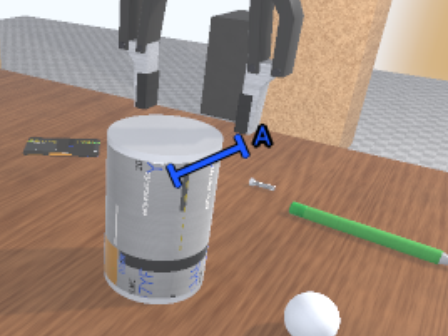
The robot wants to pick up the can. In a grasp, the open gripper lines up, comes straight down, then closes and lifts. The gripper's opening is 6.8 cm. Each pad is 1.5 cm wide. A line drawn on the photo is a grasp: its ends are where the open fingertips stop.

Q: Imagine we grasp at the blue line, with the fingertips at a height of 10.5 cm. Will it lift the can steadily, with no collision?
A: No
